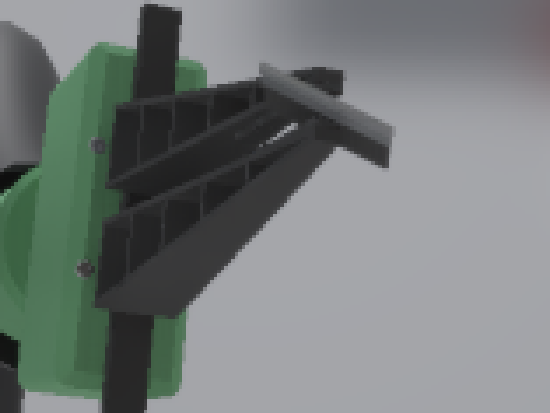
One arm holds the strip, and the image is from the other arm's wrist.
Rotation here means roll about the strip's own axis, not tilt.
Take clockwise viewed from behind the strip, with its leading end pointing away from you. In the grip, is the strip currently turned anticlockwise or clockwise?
anticlockwise
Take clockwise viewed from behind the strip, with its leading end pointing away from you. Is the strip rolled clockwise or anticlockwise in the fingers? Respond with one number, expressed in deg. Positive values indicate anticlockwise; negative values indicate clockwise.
25
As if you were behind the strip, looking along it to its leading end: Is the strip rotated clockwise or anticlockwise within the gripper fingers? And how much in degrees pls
25° anticlockwise
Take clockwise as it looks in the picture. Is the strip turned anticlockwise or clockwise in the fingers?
clockwise
